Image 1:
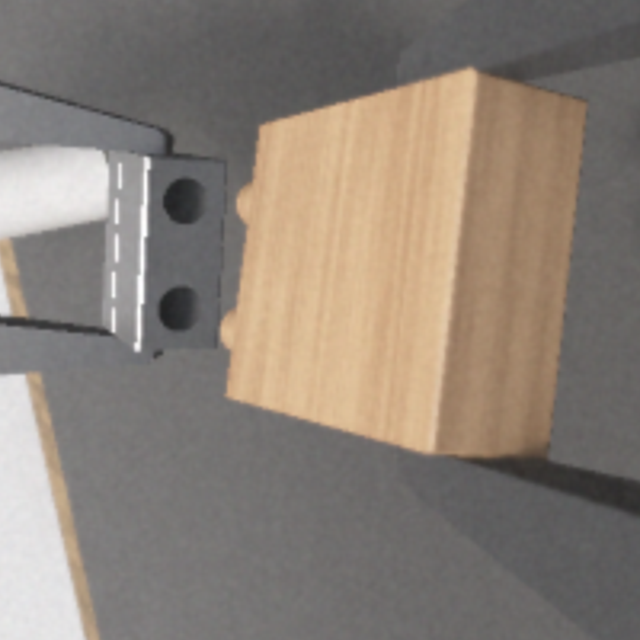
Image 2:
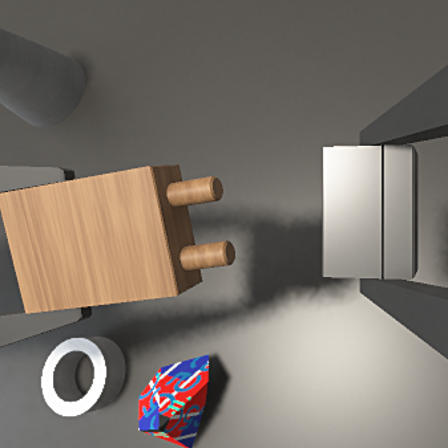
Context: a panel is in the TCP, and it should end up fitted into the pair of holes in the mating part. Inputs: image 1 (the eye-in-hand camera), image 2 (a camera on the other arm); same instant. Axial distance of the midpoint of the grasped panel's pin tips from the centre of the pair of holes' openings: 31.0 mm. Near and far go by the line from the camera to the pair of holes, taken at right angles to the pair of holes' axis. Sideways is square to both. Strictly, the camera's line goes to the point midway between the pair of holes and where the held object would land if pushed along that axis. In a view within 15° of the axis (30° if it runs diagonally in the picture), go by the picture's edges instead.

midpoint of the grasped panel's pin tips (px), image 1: (249, 267)
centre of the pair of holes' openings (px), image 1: (183, 255)
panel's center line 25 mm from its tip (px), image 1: (323, 267)
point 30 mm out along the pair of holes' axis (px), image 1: (247, 282)
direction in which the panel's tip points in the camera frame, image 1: [-0.51, -0.01, 0.86]
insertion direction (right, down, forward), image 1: [-0.49, -0.16, 0.86]
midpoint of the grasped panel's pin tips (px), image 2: (224, 220)
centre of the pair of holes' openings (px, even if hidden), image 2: (328, 212)
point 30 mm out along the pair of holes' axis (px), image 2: (227, 212)
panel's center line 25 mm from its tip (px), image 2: (148, 232)
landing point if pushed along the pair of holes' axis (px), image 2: (328, 221)
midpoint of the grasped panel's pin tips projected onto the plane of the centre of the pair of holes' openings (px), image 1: (183, 241)

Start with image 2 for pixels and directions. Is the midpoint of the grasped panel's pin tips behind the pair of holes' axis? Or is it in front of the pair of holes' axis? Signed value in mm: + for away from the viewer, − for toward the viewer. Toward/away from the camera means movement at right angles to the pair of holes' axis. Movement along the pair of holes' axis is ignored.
-0.1

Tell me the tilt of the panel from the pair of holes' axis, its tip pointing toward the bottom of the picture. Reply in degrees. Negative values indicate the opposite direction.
-8

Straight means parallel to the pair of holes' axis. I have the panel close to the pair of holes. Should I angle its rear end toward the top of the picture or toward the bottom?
Top

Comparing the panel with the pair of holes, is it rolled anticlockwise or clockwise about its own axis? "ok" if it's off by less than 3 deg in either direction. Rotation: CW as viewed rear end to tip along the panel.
clockwise

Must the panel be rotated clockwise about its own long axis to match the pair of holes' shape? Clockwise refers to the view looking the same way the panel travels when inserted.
no

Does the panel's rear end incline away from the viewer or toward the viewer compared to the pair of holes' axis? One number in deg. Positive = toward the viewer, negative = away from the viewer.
-1

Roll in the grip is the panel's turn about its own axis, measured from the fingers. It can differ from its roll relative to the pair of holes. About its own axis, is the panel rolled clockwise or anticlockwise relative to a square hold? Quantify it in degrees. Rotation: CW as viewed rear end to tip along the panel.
clockwise, 7 deg
